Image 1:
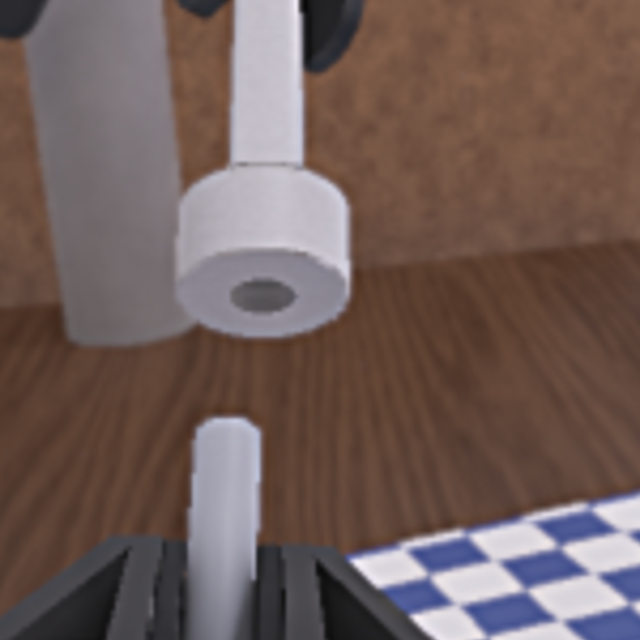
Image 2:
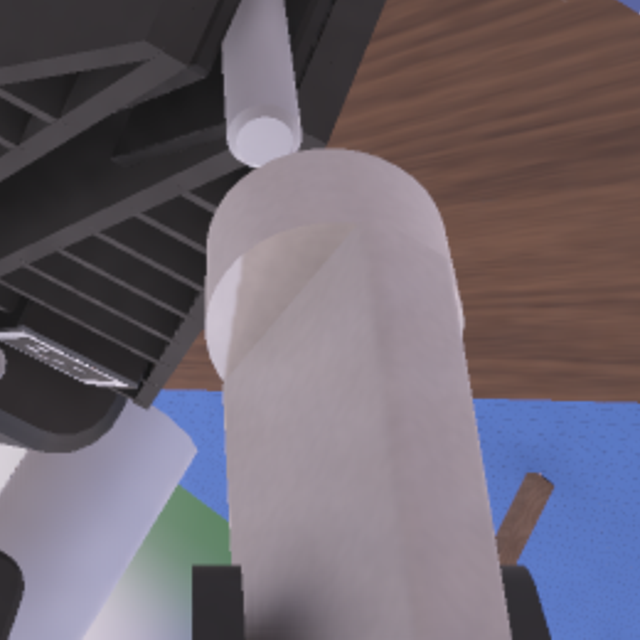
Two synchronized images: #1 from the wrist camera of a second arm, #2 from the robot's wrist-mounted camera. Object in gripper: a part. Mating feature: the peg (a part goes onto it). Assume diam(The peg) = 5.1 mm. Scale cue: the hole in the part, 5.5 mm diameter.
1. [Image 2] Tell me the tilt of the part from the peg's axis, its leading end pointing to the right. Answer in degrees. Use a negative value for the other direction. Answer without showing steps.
1
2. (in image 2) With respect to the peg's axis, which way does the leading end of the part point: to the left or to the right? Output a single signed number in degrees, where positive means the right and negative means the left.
1
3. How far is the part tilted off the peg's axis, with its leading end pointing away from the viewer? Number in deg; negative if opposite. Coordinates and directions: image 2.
1
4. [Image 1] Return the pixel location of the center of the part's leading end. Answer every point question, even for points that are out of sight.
[262, 296]
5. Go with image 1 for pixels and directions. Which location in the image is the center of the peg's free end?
[228, 427]
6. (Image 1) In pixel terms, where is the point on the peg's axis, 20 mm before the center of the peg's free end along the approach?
[240, 212]
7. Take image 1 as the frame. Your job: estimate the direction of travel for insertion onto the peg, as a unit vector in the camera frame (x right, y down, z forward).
[-0.05, 0.92, -0.40]
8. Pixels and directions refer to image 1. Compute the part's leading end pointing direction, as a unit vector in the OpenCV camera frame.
[-0.02, 0.92, -0.40]
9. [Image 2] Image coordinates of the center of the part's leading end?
[325, 248]
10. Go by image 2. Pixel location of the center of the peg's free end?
[264, 141]
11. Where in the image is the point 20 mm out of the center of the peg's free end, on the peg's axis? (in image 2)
[282, 325]
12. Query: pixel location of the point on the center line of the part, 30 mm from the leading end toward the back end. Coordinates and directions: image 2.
[365, 633]
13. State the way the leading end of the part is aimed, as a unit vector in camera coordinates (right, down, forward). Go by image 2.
[0.04, -0.44, 0.89]
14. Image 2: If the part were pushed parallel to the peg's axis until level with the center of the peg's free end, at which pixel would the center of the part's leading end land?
[309, 135]
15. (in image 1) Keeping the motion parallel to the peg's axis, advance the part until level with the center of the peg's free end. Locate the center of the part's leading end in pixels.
[256, 440]
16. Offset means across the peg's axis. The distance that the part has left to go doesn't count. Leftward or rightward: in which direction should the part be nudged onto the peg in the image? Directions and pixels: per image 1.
Leftward
